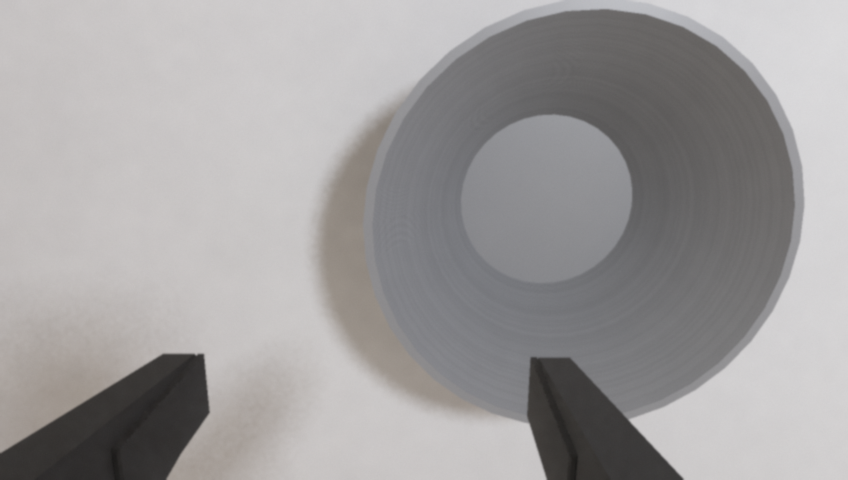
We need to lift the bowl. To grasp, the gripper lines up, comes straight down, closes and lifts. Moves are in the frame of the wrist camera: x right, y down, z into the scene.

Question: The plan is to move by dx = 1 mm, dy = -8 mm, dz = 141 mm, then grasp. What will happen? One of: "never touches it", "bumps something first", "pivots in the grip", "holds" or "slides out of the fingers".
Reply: pivots in the grip

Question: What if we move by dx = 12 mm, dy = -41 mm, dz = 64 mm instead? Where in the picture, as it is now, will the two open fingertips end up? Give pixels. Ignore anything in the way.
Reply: [336, 181] and [528, 182]

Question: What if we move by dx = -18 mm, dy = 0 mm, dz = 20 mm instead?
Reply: [157, 358] and [423, 361]

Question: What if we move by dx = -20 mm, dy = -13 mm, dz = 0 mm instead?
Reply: [92, 307] and [412, 311]
